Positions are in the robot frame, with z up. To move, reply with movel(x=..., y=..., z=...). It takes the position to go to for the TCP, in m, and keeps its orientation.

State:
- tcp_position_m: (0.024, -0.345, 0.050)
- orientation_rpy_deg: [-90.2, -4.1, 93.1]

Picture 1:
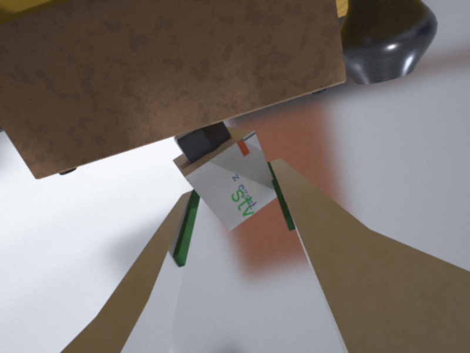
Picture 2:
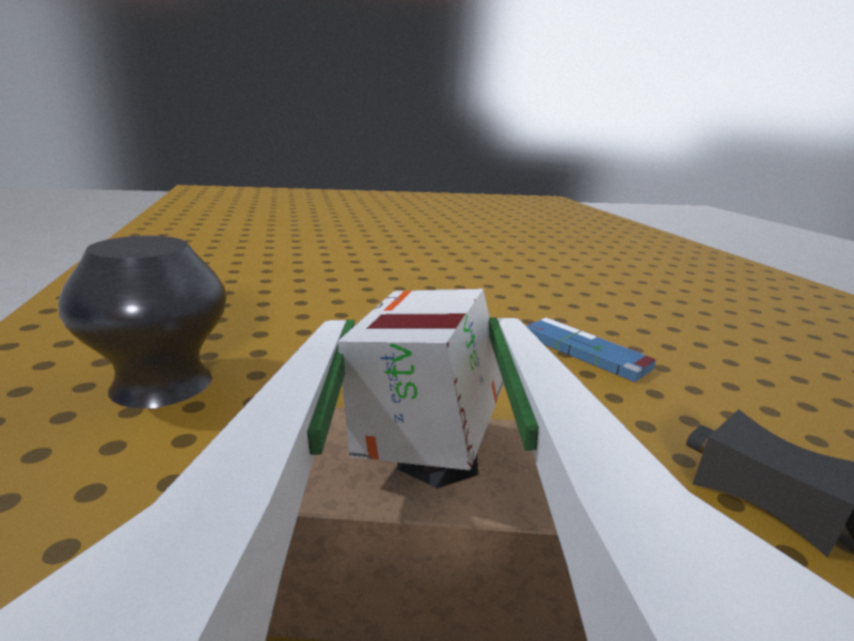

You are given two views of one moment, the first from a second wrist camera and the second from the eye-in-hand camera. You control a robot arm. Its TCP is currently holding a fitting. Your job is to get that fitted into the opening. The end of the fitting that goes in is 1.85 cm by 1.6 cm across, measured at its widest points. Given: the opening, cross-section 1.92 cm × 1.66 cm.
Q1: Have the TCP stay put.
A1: movel(x=0.024, y=-0.345, z=0.050)
